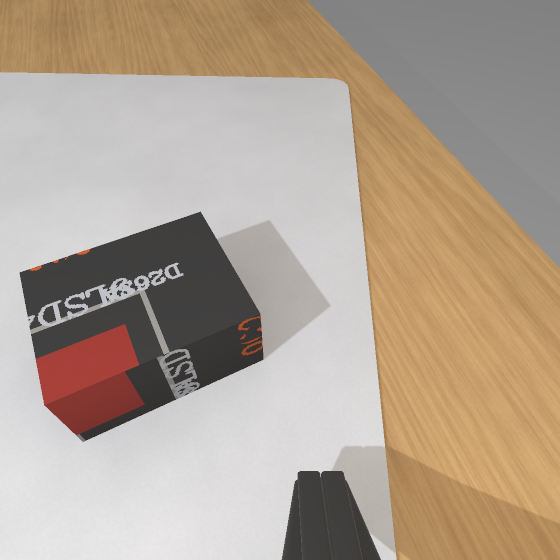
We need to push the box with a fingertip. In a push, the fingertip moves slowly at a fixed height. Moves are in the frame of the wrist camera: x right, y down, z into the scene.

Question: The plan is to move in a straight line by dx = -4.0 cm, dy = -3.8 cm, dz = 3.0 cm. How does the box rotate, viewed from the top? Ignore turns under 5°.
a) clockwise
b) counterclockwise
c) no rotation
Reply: b

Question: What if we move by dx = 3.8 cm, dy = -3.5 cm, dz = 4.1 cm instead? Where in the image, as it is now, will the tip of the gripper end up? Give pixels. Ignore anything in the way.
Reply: (417, 337)

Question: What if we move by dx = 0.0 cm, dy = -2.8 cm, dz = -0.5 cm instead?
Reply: (322, 389)

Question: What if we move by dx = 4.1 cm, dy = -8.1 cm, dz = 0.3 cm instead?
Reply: (471, 185)
